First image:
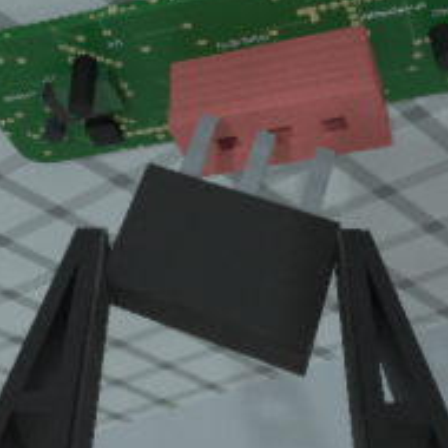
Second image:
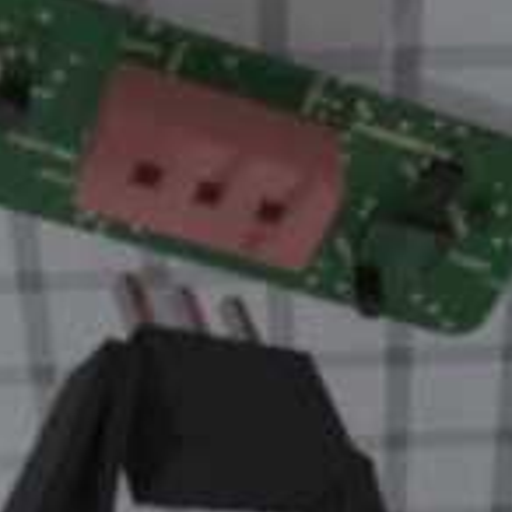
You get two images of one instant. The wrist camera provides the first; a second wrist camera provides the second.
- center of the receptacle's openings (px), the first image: [281, 136]
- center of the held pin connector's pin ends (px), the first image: [267, 136]
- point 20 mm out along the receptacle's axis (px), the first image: [293, 266]
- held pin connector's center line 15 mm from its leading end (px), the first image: [231, 238]
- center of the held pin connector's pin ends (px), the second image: [178, 292]
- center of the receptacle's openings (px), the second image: [209, 195]
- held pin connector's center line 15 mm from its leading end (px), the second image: [219, 395]
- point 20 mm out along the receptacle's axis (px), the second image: [204, 316]
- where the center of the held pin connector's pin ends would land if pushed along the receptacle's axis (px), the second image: [181, 255]
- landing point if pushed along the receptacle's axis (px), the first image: [264, 97]

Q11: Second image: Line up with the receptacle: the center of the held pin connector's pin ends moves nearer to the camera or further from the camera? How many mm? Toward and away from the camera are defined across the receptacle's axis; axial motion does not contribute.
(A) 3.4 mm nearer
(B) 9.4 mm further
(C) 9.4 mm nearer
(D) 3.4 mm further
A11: C

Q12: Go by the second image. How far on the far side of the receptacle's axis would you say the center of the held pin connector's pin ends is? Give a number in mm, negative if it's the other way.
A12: +9.4

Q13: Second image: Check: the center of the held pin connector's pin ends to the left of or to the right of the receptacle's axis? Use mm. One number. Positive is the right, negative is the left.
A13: -3.0

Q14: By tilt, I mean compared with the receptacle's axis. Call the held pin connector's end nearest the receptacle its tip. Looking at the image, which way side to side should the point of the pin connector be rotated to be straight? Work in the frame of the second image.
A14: Right

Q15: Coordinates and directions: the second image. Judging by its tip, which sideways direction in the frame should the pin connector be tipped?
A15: Right

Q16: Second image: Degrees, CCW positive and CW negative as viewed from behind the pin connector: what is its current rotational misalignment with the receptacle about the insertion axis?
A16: -14°

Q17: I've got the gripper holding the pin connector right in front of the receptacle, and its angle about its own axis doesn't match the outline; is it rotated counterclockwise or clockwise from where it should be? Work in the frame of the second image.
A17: It's rotated 14° clockwise from where it should be.

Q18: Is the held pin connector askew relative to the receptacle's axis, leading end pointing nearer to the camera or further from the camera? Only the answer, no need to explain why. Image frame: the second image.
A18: nearer
